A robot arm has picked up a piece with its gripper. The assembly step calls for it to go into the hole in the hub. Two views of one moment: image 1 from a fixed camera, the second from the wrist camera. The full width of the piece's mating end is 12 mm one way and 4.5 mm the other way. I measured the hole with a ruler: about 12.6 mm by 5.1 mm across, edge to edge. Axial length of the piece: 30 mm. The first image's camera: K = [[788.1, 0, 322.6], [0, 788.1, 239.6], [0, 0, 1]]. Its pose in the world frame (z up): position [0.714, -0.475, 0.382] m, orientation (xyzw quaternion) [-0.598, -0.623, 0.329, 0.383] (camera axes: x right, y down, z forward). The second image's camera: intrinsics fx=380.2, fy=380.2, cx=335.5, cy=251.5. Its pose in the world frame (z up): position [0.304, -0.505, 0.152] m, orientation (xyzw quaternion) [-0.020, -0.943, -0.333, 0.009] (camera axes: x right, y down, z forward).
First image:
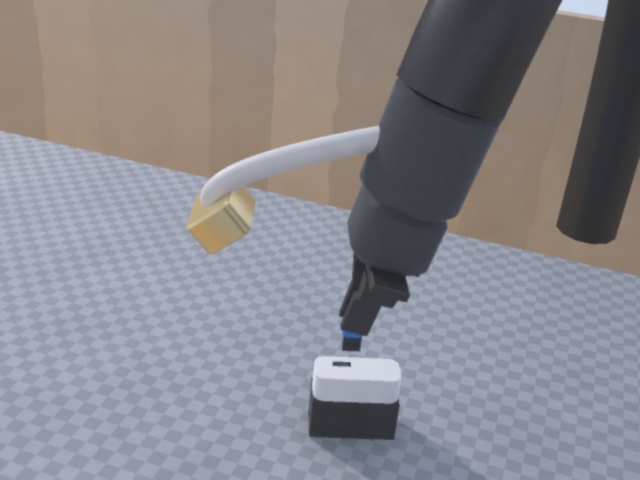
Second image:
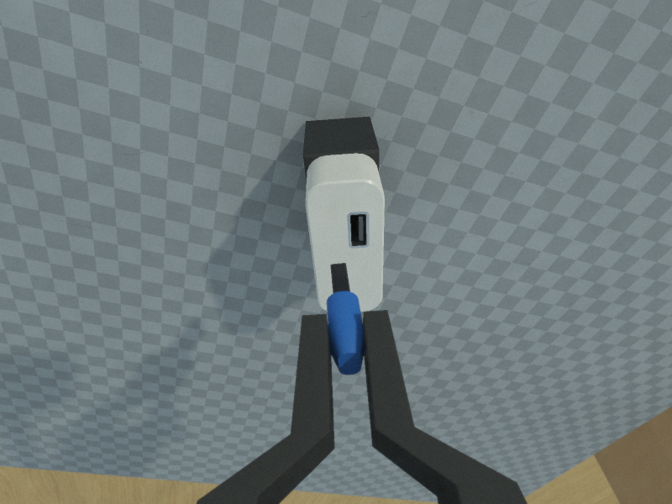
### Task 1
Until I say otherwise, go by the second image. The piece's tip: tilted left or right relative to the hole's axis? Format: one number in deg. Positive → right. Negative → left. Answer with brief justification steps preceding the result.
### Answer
Tip at [339, 278]
20 mm back along its center line: [345, 331]
If it were straight, that would be at [342, 332]
The difference has a component of 3.7 px right
At about 3.94 px/mm, that's 3.7 / 3.94 = 0.9 mm
Its back end leans asin(0.9 / 20) = 3° that way, so its tip points left
Final answer: -3
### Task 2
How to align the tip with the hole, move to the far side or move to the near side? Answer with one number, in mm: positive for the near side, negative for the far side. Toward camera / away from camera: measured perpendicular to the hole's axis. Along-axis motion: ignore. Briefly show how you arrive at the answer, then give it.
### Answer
The second image: tip at [339, 278], hole at [358, 230]
The first image: tip at [350, 349], hole at [341, 364]
Let g be the gap along the axis, d the offset away from the second image's camera, and s the offset to the right in the second image
s ≈ -7.3 mm
In the second image it looks 13.2 mm out along the axis: 0.59 g + 0.81 d + 0.04 s = 13.2
In the first image it looks 4.8 mm across the axis (right is positive): 0.99 d - 0.16 s = 4.8
Solving: g = 17.8 mm, d = 3.7 mm
Final answer: 3.7
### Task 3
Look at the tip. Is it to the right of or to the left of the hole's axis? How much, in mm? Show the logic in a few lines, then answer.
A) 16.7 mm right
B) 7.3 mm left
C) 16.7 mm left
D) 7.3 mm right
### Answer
Tip at [339, 278], hole at [358, 230]
Gap along the axis ≈ 17.9 mm
Pushed straight in, it lands at [337, 241]
Its miss has a component of 22.3 px left
Scale that way ≈ 3.05 px/mm
Offset = 22.3 / 3.05 = 7.3 mm
Final answer: B
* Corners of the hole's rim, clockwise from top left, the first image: [332, 361], [350, 362], [351, 366], [332, 366]
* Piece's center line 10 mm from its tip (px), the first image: [352, 336]
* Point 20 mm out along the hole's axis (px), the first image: [344, 340]
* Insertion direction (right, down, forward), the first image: [-0.08, 0.87, 0.49]
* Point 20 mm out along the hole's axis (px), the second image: [364, 271]
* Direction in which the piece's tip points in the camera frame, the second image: [-0.08, -0.62, 0.78]
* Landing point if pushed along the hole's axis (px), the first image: [348, 371]
